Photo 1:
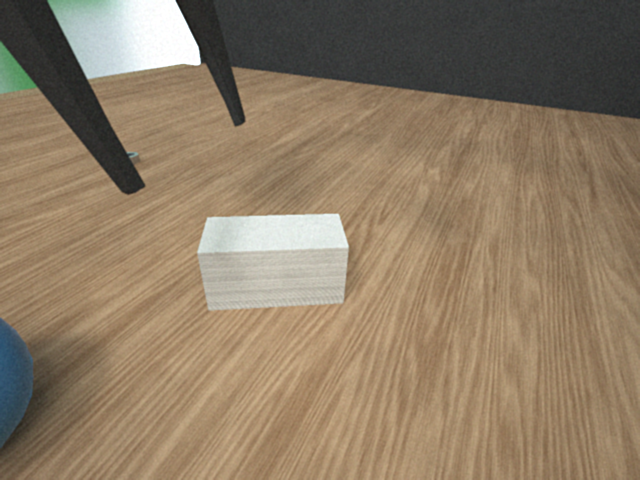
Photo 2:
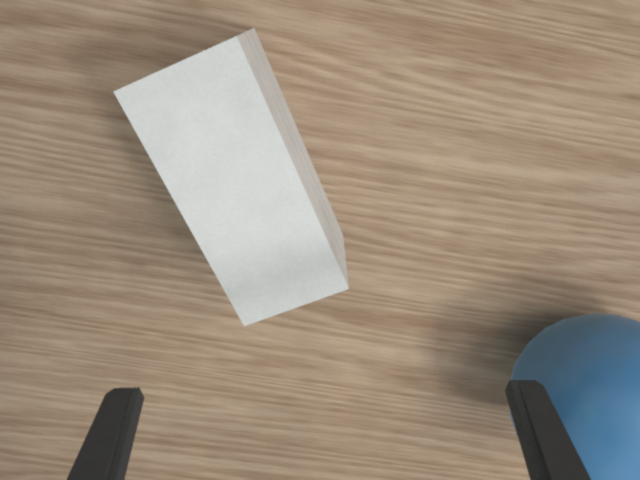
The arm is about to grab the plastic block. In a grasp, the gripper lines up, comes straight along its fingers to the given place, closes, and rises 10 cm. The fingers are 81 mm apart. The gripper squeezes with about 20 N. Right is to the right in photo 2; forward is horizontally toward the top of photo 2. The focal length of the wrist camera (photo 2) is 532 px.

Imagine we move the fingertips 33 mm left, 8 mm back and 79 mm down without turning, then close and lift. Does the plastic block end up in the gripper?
No.
